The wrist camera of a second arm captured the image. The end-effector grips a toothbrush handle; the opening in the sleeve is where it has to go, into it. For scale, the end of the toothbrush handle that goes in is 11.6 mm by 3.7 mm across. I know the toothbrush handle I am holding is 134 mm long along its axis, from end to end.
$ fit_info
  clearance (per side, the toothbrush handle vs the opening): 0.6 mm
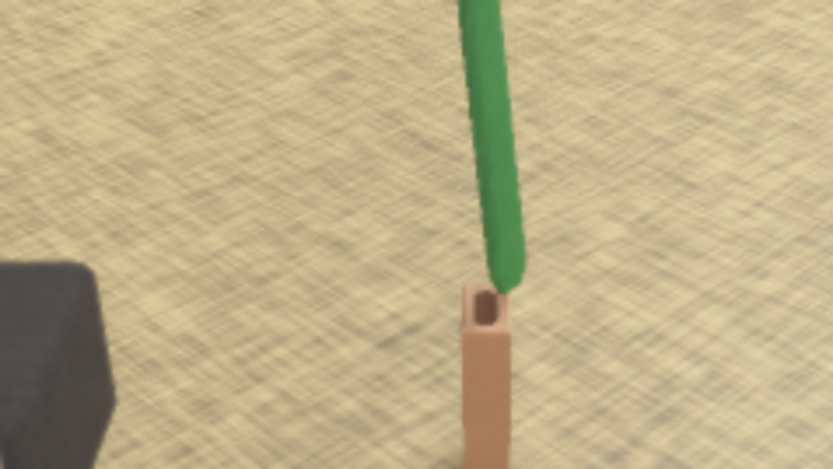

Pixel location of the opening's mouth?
(485, 308)
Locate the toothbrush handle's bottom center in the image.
(510, 288)
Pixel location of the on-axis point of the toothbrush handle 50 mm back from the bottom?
(482, 42)
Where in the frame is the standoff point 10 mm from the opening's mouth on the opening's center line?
(485, 265)
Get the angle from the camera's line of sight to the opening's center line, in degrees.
57°
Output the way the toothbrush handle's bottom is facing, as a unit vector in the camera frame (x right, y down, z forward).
[0.11, 0.90, 0.43]
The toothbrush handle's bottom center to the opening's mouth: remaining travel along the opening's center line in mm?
2.0 mm
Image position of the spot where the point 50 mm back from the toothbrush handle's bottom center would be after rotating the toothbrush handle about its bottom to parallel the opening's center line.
(510, 57)
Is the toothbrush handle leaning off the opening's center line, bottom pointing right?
Yes
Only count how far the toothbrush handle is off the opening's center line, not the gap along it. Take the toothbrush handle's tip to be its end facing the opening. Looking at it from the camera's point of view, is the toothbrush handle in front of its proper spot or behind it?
behind
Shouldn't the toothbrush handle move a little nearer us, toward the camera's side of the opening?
Yes
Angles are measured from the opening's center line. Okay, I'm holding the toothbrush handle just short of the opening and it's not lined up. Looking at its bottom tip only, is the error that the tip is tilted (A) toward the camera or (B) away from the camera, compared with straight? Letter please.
A
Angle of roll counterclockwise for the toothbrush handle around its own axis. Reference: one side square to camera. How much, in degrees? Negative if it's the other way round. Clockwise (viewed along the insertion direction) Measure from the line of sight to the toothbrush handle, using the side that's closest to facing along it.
-34
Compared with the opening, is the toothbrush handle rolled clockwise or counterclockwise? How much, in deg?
Clockwise, 32°
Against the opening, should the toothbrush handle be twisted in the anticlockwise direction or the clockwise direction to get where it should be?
anticlockwise
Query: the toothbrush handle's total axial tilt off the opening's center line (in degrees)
13°
